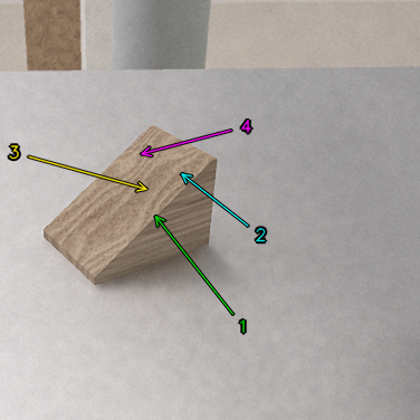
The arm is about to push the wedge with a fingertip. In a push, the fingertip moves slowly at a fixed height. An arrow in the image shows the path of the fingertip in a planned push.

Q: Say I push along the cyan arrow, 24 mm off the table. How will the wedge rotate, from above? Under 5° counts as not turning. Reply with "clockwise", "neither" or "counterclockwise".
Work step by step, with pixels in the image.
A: The push goes from [248, 225] to [182, 174].
In the image, it goes mostly left.
The center of mass is at [141, 207]. Projected to the push's height, it's at [142, 173].
The push's line passes above the center of mass.
Pushing left, above the center of mass, turns it counterclockwise.
Answer: counterclockwise
